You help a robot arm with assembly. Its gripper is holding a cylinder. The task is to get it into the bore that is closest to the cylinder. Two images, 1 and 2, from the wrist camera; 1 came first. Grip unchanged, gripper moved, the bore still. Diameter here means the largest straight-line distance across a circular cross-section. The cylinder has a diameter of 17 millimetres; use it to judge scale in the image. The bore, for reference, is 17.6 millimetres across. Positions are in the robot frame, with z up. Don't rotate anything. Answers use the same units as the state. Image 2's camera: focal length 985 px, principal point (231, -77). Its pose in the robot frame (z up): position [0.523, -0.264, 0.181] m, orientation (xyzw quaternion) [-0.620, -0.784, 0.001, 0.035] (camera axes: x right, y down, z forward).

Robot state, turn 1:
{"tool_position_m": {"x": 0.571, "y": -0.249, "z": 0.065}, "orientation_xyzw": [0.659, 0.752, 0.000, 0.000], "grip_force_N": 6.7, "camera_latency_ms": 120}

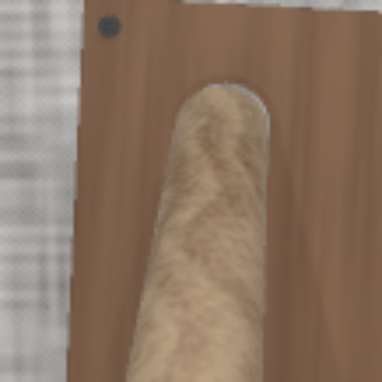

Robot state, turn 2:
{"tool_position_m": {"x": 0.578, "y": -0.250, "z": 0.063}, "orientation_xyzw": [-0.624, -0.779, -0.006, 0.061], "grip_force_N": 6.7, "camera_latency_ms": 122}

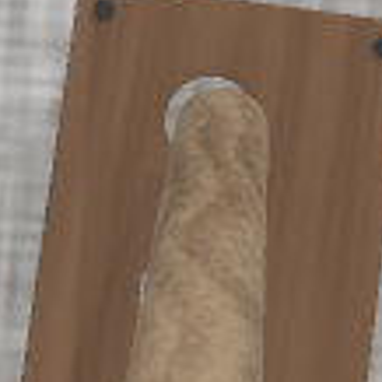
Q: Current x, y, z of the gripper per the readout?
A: {"x": 0.578, "y": -0.250, "z": 0.063}
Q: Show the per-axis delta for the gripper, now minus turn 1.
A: {"x": 0.007, "y": -0.001, "z": -0.002}
